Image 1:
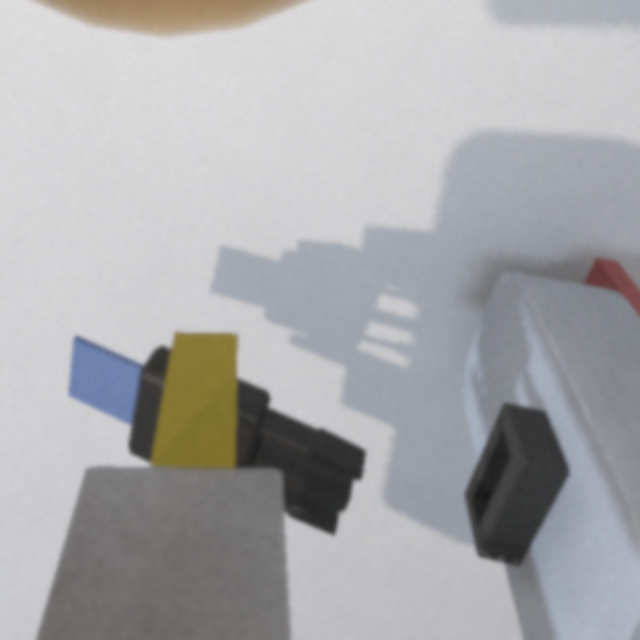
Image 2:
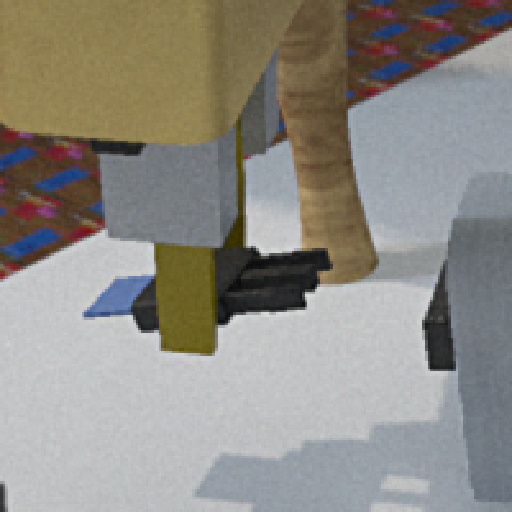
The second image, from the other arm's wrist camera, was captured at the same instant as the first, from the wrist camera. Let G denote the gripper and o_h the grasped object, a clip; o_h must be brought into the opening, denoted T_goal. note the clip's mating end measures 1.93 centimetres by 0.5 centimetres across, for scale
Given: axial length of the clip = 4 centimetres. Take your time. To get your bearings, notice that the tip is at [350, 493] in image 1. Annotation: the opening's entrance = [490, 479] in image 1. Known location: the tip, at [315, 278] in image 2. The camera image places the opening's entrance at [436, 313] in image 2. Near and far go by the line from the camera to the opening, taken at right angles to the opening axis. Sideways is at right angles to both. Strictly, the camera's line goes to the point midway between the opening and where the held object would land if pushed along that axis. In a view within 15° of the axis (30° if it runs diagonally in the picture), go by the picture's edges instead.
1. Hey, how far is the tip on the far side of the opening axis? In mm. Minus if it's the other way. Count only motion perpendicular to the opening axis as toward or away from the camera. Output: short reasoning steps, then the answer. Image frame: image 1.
Image 1: tip at [350, 493], opening at [490, 479]
Image 2: tip at [315, 278], opening at [436, 313]
Let g be the gap along the axis, d the offset away from image 1's camera, and s the offset downward in image 1
s ≈ 6.9 mm
In image 1 it looks 21.9 mm out along the axis: 0.93 g + 0.36 d - 0.01 s = 21.9
In image 2 it looks -7.2 mm across the axis (down is positive): 0.94 d - 0.35 s = -7.2
Solving: g = 25.6 mm, d = -5.1 mm
Answer: -5.1

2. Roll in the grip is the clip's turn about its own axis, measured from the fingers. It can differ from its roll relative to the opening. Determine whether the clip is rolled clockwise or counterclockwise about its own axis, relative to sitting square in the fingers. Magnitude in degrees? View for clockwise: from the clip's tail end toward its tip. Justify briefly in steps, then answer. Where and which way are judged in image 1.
Across its tip, its midline runs from [348, 507] to [352, 480]
Square in the fingers, that would run from [347, 507] to [352, 480]
So it's rolled about 1° counterclockwise
Answer: counterclockwise, 1°

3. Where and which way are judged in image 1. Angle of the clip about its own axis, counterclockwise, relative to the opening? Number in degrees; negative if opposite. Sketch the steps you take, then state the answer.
Across its tip, its midline runs from [348, 507] to [352, 480]
Matched to the opening, that would run from [348, 507] to [352, 480]
So it's rolled about 0°
Answer: 0
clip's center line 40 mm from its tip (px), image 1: [142, 398]
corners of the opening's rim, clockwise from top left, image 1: [502, 428], [511, 456], [477, 528], [471, 499]
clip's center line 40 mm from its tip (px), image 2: [156, 292]
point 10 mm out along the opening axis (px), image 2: [391, 312]
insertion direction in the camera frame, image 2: [0.98, 0.00, -0.20]
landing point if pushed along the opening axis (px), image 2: [432, 278]
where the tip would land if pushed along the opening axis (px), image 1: [503, 528]

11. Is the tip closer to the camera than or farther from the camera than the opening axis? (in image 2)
closer

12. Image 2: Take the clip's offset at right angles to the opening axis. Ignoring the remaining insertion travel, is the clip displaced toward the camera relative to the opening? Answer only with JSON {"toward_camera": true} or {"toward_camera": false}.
{"toward_camera": true}
